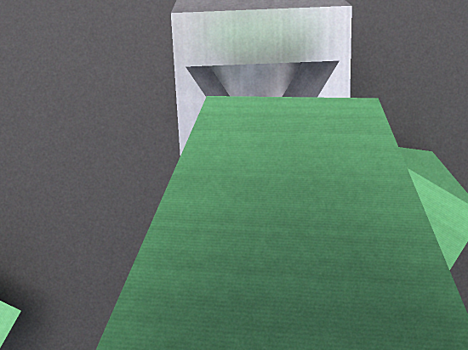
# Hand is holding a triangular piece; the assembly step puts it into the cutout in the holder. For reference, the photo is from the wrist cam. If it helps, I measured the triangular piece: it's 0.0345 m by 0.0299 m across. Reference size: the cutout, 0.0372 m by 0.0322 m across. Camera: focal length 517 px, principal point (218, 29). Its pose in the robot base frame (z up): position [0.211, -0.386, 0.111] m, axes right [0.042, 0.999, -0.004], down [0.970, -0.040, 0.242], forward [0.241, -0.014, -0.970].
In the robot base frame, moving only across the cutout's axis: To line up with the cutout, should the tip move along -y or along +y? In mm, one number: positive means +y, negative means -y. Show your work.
Move right ≈ -4.0 mm, along [-0.21, 0.98, 0.00]
Move farther from the camera ≈ -0.8 mm, along [0.98, 0.21, 0.00]
y: -4.0 × 0.98 + -0.8 × 0.21 = -4.1 mm
Answer: -4.1
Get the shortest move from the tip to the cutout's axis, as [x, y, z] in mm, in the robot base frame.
[0.0, -4.1, 0.0]
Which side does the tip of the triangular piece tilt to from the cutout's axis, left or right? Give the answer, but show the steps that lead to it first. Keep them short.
Tip at (290, 141)
30 mm back along its center line: (289, 231)
If it were straight, that would be at (316, 231)
The difference has a component of 26.7 px left
At about 6.59 px/mm, that's 26.7 / 6.59 = 4.1 mm
Its tail end leans asin(4.1 / 30) = 8° that way, so its tip points right
Answer: Right
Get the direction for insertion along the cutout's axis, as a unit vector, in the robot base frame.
[0.00, 0.00, -1.00]
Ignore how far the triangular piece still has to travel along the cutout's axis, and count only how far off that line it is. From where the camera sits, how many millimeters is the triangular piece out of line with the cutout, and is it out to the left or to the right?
4.0 mm, to the right
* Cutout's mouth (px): (263, 105)
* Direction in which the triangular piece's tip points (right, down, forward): [0.14, -0.25, 0.96]
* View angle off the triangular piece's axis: 27°
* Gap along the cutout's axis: 20.3 mm
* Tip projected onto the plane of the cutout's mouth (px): (279, 104)
